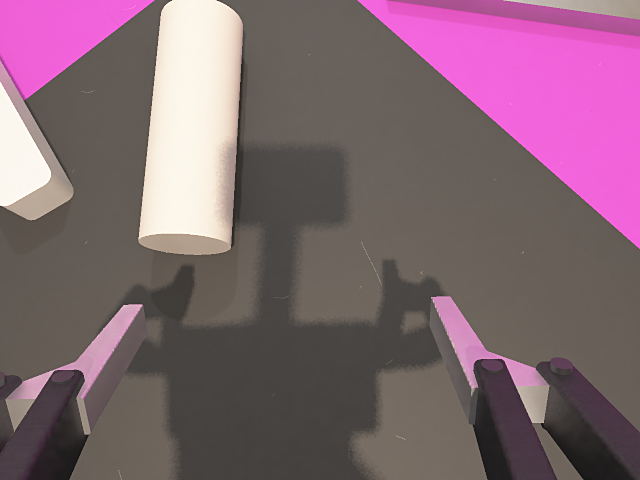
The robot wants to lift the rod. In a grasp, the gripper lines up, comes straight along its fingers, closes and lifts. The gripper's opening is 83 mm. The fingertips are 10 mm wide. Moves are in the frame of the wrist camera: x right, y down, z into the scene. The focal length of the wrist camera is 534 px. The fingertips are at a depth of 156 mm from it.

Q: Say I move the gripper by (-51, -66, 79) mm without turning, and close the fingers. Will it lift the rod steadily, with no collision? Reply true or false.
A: false

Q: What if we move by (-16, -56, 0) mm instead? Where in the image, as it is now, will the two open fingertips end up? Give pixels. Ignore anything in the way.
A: (91, 127) and (376, 119)

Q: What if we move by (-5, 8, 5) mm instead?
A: (136, 342) and (411, 335)

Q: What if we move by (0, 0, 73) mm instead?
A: (201, 293) and (394, 288)

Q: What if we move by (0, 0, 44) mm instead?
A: (184, 301) and (405, 296)

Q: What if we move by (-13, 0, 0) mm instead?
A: (99, 319) and (384, 311)

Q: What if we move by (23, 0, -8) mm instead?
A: (217, 323) and (518, 316)

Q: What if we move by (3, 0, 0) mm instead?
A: (156, 319) and (440, 311)

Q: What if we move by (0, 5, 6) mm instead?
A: (151, 332) and (426, 325)
